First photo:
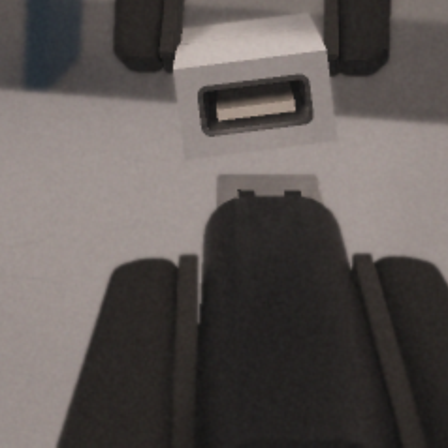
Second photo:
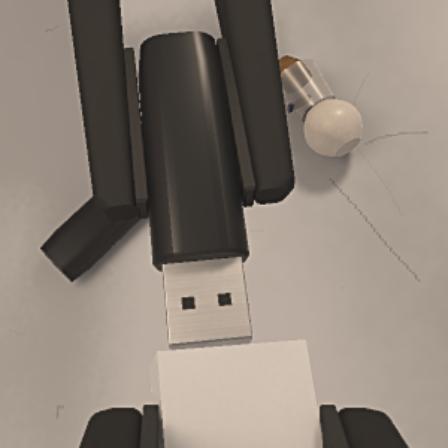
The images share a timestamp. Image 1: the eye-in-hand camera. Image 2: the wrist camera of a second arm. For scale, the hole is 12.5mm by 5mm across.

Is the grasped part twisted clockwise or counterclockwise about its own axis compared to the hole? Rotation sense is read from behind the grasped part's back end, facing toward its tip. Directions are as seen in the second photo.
Clockwise
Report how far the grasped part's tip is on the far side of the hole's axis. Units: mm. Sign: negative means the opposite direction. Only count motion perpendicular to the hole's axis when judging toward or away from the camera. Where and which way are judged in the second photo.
9.6
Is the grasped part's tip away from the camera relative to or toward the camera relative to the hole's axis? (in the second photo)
Away
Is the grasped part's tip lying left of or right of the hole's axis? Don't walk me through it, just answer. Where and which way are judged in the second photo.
Left
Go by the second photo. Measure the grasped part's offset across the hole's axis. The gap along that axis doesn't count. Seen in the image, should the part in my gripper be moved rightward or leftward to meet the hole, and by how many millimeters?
Rightward, 1.8 mm
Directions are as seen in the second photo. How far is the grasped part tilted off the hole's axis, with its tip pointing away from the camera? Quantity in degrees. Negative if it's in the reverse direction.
-1
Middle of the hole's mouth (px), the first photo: [255, 105]
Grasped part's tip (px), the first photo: [267, 192]
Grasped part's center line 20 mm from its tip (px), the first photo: [276, 273]
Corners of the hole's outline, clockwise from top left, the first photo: [202, 91], [303, 78], [308, 118], [207, 131]
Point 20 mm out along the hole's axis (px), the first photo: [262, 162]
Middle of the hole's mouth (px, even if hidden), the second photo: [224, 353]
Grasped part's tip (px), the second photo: [210, 344]
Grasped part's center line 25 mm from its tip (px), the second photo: [192, 183]
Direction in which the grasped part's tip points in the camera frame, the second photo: [0.10, 0.87, -0.49]
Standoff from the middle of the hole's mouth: 2.9 mm
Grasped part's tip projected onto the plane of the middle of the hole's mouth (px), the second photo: [213, 366]
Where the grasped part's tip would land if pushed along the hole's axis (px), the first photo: [265, 183]
